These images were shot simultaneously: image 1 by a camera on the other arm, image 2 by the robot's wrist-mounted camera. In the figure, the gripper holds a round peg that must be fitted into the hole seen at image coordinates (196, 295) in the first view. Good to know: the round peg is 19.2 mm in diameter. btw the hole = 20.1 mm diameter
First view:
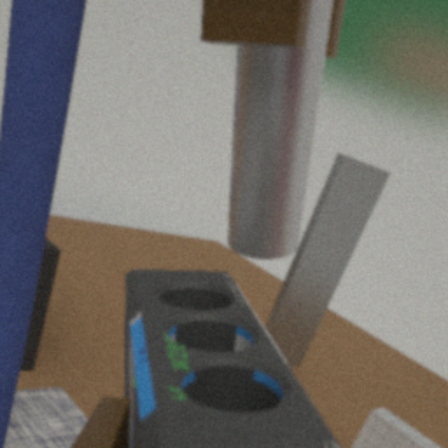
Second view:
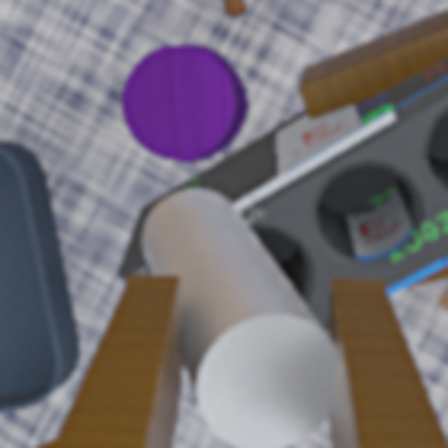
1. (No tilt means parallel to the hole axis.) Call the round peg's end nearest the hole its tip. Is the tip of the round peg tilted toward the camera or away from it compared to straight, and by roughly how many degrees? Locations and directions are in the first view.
Away from the camera, 12.9°
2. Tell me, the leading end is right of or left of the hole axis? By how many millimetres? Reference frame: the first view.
right, 16.7 mm
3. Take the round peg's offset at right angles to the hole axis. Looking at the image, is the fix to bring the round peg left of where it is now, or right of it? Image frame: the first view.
The fix is to bring it left.
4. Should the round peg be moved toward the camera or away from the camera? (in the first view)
toward the camera
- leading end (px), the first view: (262, 242)
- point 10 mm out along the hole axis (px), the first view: (198, 259)
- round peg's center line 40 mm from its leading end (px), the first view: (278, 78)
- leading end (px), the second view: (193, 238)
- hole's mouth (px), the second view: (259, 277)
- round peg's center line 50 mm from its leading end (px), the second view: (250, 345)
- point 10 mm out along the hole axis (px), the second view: (259, 296)
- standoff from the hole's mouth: 14.1 mm
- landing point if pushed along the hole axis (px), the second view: (198, 214)
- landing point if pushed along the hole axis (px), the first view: (256, 291)
